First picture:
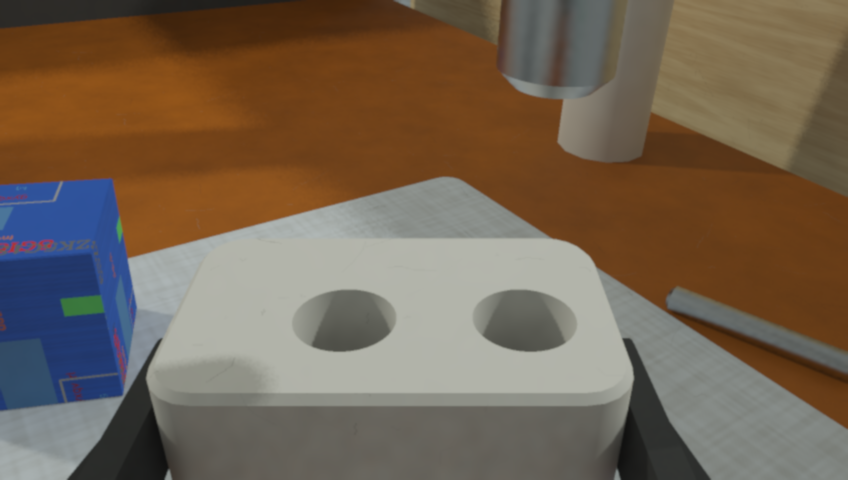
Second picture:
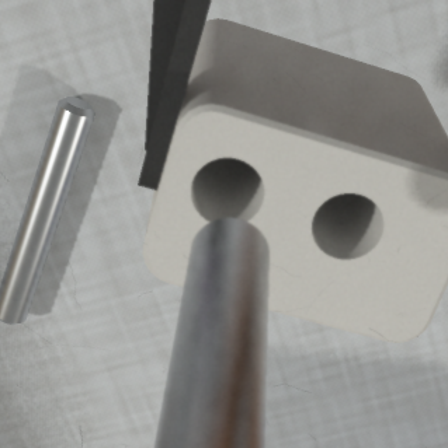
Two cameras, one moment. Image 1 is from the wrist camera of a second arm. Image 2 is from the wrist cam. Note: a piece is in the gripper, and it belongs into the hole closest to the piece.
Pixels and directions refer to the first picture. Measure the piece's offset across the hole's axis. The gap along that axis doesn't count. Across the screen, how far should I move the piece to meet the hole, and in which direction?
1.0 mm to the left

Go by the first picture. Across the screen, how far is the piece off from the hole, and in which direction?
1.0 mm to the right

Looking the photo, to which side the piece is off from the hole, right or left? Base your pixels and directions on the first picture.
Right

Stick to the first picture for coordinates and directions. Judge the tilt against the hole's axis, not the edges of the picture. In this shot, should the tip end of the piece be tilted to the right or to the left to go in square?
It should be tilted to the right.

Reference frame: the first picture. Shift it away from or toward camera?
Away

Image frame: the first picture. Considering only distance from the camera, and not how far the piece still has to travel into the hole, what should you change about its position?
Move it farther from the camera
